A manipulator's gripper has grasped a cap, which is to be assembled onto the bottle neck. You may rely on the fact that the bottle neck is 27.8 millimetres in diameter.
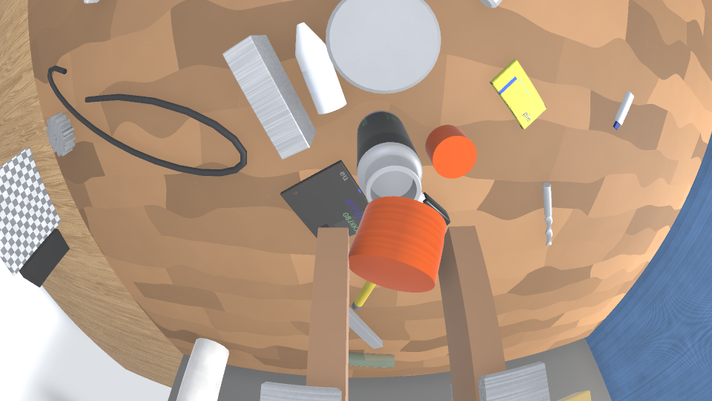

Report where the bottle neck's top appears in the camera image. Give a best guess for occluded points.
(393, 191)
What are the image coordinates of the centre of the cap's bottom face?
(405, 221)
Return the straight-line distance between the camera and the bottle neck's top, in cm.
13.3 cm
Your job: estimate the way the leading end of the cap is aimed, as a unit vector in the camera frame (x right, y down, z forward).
[0.32, -0.79, 0.53]
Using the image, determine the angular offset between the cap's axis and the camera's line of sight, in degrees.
60°
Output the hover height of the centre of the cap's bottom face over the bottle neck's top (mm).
25.6 mm
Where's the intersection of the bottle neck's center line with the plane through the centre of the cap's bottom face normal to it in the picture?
(400, 225)
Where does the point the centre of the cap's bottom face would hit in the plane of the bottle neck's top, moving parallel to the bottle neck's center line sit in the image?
(397, 188)
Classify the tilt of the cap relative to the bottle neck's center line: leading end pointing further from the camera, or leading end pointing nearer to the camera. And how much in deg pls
Nearer, 18°
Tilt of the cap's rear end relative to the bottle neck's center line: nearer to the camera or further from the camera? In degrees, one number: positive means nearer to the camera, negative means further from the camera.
-18
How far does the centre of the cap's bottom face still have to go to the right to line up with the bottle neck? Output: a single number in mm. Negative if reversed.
-2.3
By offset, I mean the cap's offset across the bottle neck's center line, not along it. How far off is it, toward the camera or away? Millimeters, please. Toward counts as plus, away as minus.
+1.3 mm
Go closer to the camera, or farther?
Farther.
